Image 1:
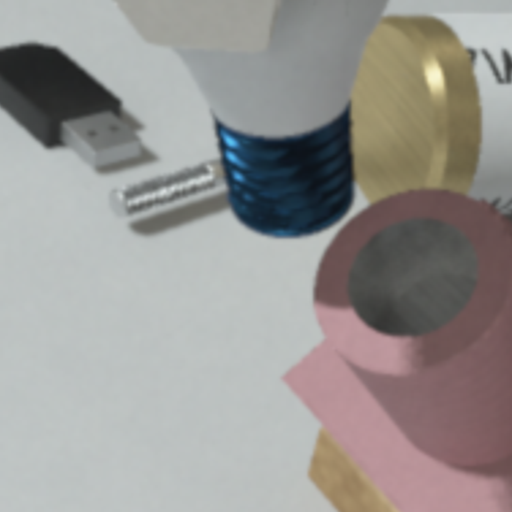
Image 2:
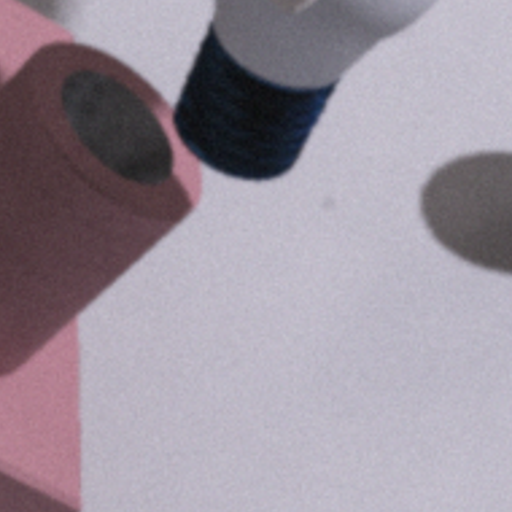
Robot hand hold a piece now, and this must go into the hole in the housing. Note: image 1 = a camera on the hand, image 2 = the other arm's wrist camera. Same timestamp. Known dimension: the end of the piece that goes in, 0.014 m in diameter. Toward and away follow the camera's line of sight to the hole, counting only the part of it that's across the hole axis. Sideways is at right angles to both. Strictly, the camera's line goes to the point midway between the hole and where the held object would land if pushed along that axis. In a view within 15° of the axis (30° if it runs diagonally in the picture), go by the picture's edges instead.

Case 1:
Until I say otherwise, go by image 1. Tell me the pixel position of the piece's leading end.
(292, 197)
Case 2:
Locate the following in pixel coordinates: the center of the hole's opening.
(412, 276)
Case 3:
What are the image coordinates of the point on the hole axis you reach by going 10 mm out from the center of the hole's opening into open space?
(386, 232)
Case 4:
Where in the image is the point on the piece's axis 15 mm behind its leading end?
(278, 83)
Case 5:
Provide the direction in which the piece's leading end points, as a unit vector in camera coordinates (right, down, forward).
[0.00, 0.67, 0.74]
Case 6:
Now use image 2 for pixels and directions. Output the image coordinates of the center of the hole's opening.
(118, 126)
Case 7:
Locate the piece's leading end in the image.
(234, 134)
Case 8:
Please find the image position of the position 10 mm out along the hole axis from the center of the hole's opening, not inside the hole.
(176, 70)
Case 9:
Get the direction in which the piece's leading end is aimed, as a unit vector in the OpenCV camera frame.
[-0.23, 0.74, 0.63]
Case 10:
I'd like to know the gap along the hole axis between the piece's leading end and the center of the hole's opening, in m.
0.0129
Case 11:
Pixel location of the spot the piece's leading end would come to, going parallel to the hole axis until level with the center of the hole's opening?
(155, 207)
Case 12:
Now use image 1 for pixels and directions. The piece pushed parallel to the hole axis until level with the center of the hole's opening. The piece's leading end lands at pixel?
(332, 255)
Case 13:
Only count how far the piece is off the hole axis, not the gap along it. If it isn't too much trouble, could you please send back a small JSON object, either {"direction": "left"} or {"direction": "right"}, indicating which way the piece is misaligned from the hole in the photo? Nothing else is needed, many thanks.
{"direction": "left"}
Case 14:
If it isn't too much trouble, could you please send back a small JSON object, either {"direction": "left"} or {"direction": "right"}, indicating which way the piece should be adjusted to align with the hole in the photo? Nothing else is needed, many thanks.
{"direction": "right"}
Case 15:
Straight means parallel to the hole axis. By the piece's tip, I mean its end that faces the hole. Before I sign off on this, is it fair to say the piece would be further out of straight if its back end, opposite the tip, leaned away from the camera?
Yes
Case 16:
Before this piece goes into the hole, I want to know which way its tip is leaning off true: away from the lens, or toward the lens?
Toward the lens
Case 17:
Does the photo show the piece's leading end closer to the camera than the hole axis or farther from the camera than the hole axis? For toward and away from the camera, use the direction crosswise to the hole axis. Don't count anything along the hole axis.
Farther
